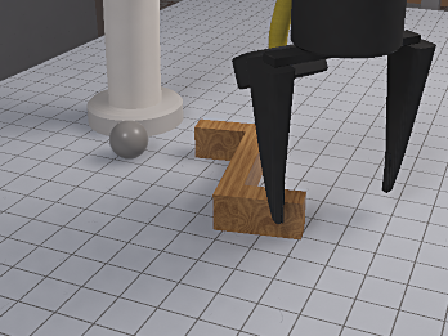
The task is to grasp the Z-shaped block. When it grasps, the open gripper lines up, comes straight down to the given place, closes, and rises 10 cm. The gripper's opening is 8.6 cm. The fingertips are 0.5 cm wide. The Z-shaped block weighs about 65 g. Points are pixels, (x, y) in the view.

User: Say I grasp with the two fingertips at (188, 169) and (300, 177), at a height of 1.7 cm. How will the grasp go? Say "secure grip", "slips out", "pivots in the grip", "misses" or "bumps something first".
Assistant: secure grip
